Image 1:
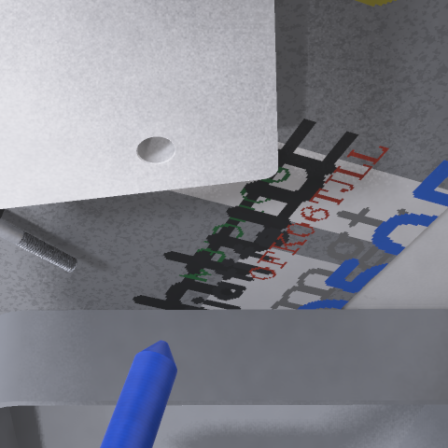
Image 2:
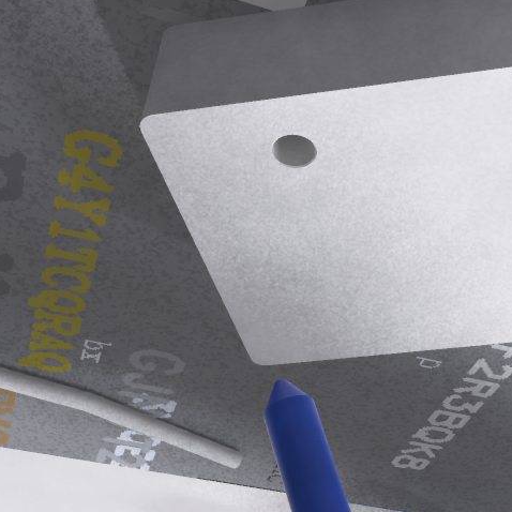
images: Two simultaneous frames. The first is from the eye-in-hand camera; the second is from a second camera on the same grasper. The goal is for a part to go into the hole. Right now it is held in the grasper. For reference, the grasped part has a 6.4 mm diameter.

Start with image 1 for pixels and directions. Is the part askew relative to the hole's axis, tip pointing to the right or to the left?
Right

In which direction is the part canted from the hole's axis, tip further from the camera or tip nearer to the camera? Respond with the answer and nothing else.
Further

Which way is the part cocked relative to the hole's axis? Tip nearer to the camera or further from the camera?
Further
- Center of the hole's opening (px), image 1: (156, 150)
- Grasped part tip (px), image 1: (163, 343)
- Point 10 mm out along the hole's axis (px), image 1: (158, 191)
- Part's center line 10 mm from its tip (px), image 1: (142, 401)
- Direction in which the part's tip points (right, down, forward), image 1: [0.33, -0.64, 0.69]
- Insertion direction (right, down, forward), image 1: [0.00, -0.73, 0.68]
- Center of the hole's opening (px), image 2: (293, 151)
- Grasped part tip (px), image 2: (280, 382)
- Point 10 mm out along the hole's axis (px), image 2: (290, 198)
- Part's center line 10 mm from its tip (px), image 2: (303, 455)
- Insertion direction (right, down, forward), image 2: [0.00, -0.73, 0.68]
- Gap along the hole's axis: 40.5 mm
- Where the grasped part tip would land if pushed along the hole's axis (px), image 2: (297, 155)
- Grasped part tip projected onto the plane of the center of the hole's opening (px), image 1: (153, 147)

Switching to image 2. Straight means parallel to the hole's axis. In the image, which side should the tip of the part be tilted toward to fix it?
Right
